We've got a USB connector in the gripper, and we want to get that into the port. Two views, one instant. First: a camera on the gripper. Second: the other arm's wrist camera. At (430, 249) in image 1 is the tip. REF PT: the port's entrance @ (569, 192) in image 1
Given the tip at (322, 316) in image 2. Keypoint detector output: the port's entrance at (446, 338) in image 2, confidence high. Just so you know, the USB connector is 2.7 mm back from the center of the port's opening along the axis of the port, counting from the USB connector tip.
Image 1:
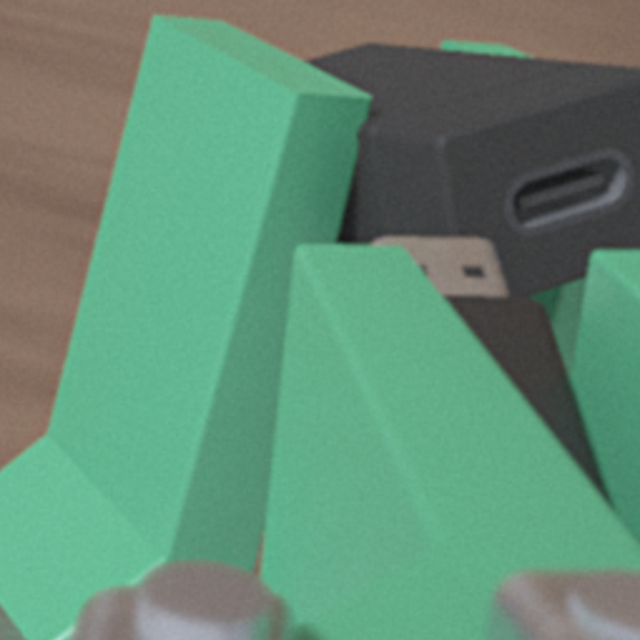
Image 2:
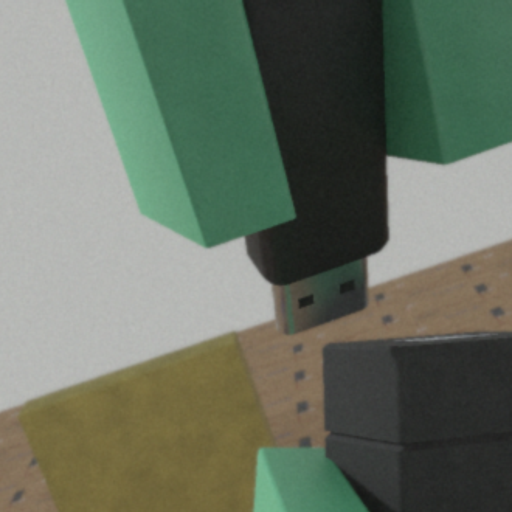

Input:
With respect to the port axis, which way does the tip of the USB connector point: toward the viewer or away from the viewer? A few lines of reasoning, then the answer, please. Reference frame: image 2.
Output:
If it were straight, the USB connector would be seen about 88° from end-on
It's seen about 50° from end-on
Its rear end leans 88 - 50 = 38° toward the viewer, so its tip points away from the viewer
So: away

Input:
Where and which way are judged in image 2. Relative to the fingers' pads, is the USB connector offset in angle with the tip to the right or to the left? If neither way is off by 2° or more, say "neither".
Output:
neither

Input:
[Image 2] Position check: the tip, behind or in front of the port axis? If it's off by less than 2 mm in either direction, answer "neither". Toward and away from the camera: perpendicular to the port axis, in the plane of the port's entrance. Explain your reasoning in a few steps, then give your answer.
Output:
Image 2: tip at (322, 316), port at (446, 338)
Image 1: tip at (430, 249), port at (569, 192)
Let g be the gap along the axis, d the offset away from image 2's camera, and s the offset to the right in image 2
s ≈ -10.4 mm
In image 2 it looks 2.3 mm out along the axis: 1.0 g + 0.05 d = 2.3
In image 1 it looks 5.3 mm across the axis (down is positive): -0.99 d + 0.17 s = 5.3
Solving: g = 2.7 mm, d = -7.1 mm
So: in front

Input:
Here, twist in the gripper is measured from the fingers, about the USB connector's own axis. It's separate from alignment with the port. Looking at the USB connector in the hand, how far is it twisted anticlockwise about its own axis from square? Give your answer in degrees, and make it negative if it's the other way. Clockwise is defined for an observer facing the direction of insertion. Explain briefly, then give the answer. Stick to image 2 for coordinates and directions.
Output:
Across its tip, its midline runs from (278, 332) to (367, 300)
Square in the fingers, that would run from (278, 332) to (367, 300)
So it's rolled about 0°
So: 0

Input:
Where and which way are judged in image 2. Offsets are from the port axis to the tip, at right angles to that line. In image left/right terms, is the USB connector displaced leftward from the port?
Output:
Yes

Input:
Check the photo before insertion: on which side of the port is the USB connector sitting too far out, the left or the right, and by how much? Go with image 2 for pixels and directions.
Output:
The left, 10.4 mm

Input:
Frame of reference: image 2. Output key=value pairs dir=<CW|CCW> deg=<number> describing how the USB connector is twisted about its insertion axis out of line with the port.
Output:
dir=CW deg=10

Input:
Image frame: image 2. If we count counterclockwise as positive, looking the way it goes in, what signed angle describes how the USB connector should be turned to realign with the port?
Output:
10°

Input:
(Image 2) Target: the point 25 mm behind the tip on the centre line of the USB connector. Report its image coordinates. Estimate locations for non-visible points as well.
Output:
(300, 47)

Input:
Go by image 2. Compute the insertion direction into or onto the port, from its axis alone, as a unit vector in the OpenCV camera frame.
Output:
[0.06, 0.99, 0.14]

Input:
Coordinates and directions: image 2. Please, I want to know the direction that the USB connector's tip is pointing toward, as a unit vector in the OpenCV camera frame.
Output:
[0.22, 0.68, 0.70]

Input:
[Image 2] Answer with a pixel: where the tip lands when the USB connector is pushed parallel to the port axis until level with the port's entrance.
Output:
(323, 348)

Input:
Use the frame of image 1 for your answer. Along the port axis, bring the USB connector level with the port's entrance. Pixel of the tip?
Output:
(407, 242)

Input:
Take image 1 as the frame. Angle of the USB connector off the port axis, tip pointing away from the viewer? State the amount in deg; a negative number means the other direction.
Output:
+7

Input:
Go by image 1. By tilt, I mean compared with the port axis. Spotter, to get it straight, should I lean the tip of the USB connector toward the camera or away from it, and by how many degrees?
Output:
Toward the camera, 7°
